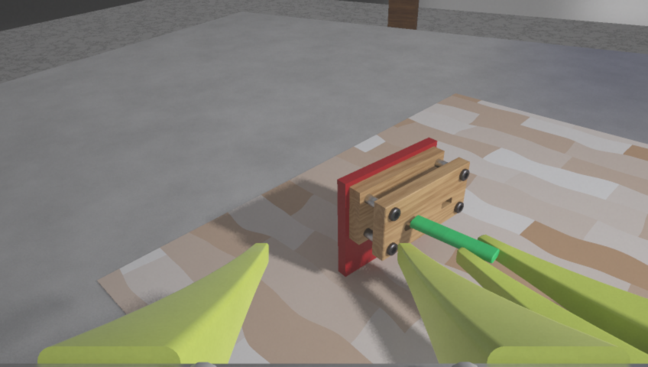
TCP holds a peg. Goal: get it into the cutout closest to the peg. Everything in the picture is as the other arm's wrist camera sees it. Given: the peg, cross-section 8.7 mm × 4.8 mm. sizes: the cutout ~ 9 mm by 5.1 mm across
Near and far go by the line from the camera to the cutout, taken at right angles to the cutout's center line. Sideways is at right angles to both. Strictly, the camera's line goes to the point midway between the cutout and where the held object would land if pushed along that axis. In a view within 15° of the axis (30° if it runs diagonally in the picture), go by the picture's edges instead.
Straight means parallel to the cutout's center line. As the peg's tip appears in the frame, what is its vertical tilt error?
Tip tilted down
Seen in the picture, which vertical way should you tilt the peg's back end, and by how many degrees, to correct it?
Down, 7°
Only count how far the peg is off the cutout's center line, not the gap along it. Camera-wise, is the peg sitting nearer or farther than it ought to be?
nearer
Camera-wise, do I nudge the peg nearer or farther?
farther
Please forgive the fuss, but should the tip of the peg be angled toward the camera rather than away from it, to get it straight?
No
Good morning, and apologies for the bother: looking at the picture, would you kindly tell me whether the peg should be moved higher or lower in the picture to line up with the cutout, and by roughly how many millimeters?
Lower, by 3 mm
